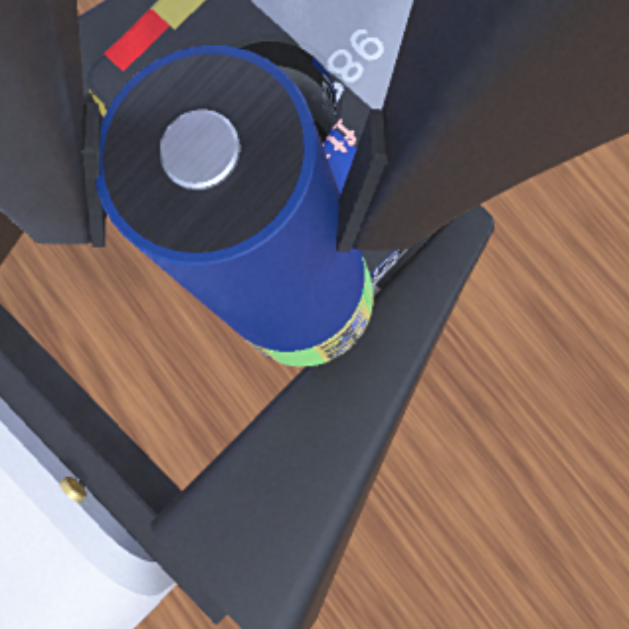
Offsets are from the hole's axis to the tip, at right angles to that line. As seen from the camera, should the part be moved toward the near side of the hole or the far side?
far

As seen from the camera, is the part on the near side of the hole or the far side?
near

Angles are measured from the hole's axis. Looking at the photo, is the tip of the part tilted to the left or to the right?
To the right.

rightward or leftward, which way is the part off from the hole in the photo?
rightward

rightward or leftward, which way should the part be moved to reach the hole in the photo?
leftward

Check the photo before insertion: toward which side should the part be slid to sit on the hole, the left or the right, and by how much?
The left, 3 mm
